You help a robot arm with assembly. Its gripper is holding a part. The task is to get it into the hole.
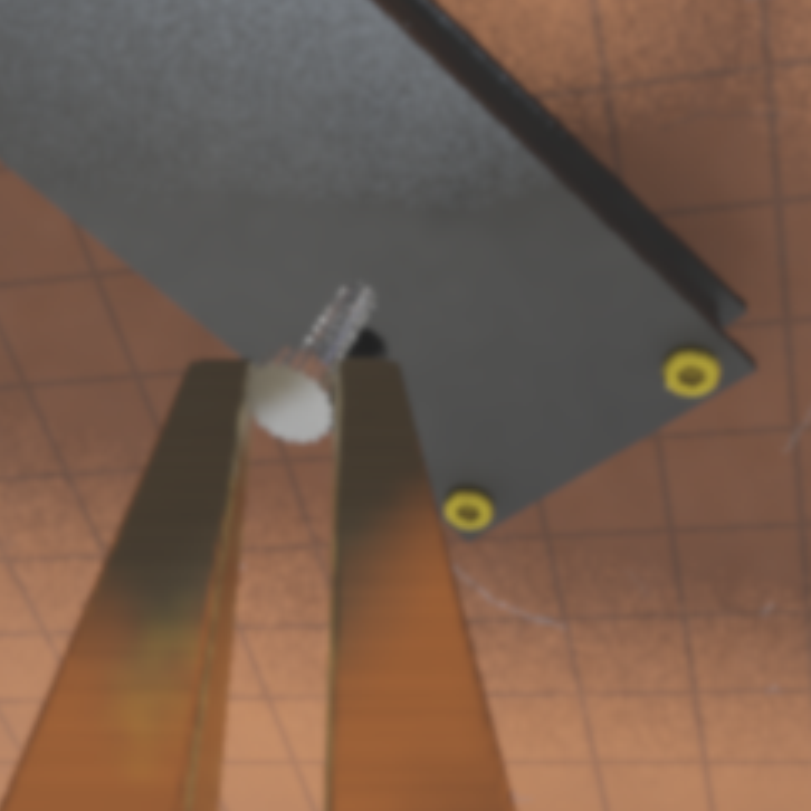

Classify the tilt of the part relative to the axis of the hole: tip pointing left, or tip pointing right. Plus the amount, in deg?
right, 12 degrees
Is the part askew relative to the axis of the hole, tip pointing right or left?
right
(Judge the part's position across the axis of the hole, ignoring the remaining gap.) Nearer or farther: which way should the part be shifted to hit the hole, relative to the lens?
Farther
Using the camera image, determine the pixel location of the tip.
(358,296)
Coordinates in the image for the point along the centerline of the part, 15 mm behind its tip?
(305,377)
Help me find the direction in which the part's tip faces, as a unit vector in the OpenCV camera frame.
[0.36, -0.50, 0.79]
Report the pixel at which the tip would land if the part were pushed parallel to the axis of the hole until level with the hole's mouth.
(374,240)
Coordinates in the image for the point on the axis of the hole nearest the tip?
(344,407)
